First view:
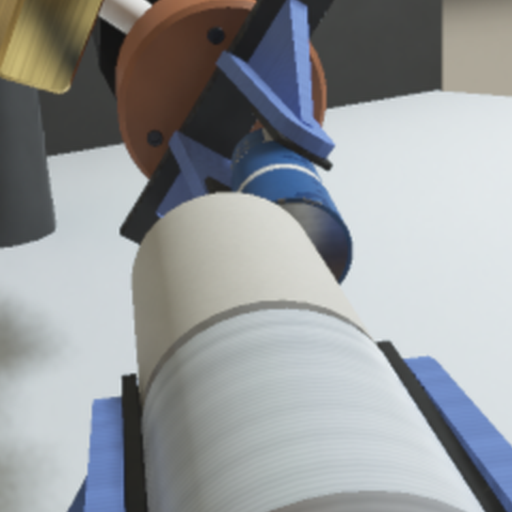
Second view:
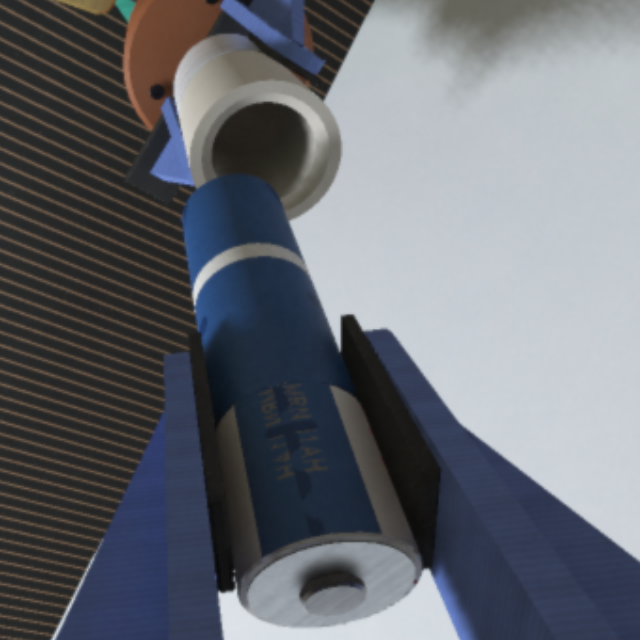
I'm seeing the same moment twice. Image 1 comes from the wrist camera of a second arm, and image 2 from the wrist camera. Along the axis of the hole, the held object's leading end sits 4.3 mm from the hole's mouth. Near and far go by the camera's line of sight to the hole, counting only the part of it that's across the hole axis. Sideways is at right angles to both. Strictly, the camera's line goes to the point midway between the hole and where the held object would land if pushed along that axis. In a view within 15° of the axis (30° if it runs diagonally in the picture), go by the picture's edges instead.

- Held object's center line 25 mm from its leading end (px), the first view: (281, 210)
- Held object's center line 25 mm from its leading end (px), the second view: (257, 310)
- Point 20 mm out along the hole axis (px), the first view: (206, 227)
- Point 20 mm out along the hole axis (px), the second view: (289, 198)
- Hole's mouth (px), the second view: (265, 157)
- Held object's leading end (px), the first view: (293, 254)
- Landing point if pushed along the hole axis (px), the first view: (300, 266)
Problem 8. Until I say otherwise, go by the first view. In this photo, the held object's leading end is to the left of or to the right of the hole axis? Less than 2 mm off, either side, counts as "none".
Right
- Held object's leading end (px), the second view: (232, 216)
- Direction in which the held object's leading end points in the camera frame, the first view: [-0.10, 0.31, -0.95]
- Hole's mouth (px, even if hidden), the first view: (223, 279)
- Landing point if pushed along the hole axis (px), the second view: (229, 207)
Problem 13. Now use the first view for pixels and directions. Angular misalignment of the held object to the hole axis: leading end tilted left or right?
Left
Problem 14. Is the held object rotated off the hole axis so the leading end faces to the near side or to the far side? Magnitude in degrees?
Near side, 8.9°
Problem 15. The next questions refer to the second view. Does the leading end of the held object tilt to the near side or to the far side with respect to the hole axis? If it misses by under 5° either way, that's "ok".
Near side
